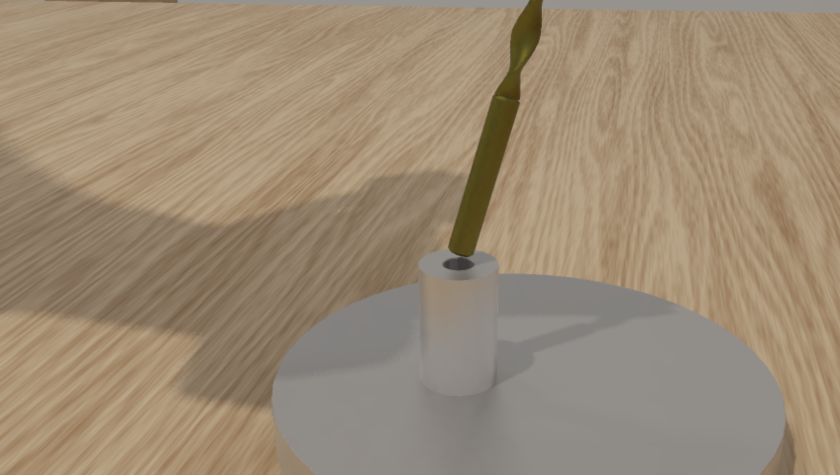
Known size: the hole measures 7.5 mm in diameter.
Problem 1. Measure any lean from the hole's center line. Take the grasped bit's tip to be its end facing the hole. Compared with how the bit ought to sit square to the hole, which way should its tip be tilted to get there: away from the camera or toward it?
Away from the camera

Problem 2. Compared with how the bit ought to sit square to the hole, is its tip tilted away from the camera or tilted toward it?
Toward it

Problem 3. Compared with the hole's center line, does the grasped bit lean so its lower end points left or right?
left

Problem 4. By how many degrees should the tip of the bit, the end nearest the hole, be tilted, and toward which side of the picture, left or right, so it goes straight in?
16° to the right

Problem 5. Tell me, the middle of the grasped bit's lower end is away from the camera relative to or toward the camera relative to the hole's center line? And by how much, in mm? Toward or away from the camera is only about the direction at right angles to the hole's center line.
away, 0.2 mm

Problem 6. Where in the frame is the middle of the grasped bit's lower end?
x=460, y=252

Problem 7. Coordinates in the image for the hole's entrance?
x=458, y=263

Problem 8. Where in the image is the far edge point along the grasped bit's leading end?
x=459, y=249

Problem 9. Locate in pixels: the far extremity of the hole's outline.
x=458, y=257

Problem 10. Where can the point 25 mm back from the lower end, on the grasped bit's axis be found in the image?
x=489, y=154

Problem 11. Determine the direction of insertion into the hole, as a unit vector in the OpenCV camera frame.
[0.02, 0.93, 0.37]

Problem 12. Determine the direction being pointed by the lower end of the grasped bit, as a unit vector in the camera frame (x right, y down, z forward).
[-0.26, 0.92, 0.29]

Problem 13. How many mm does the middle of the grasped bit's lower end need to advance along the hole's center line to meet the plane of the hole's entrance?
2.8 mm

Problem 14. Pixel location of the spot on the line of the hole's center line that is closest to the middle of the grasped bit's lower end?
x=458, y=253

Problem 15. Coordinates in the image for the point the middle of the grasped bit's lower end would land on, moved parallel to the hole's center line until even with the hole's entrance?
x=460, y=263
